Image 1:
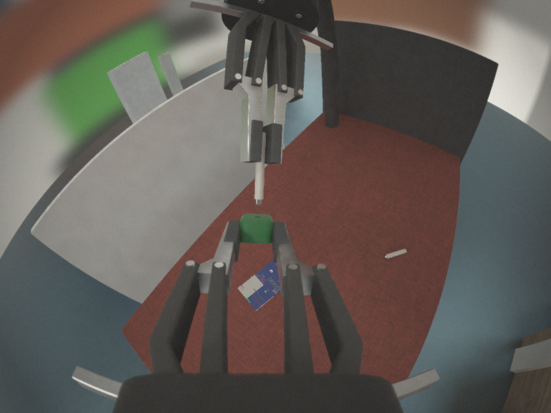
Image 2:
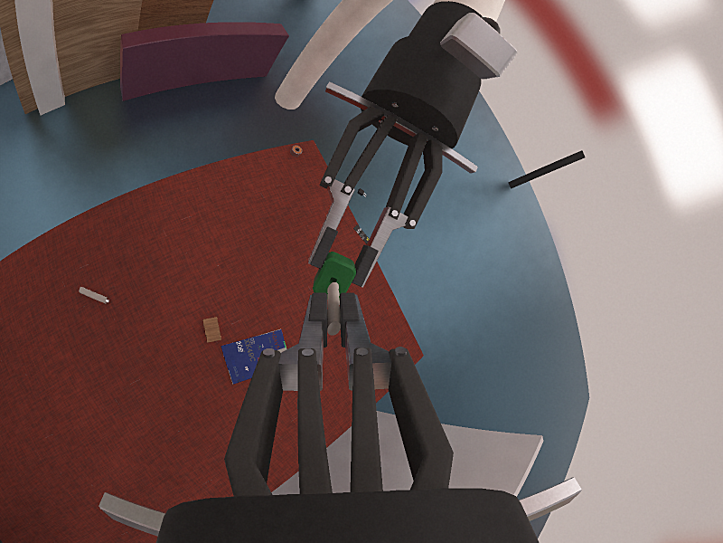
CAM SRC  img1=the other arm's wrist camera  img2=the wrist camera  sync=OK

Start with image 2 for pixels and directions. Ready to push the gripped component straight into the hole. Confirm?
Yes. It's lined up and straight, so guide it straight in.
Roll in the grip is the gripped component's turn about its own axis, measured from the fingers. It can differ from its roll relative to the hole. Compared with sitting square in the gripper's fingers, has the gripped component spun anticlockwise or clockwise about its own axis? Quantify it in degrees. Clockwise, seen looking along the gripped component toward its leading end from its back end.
Can't tell exactly from this view: probably between 47.0 degrees clockwise and 2.0 degrees clockwise. I'd look again from closer, or from another side.
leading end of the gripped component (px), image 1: (258, 205)
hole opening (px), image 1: (258, 216)
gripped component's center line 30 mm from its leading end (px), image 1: (260, 163)
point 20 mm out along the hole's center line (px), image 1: (259, 189)
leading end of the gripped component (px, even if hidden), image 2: (333, 285)
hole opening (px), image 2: (333, 280)
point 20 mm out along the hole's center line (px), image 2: (333, 293)
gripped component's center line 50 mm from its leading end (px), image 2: (333, 325)
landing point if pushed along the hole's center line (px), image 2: (333, 280)
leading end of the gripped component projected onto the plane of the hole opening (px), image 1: (258, 216)
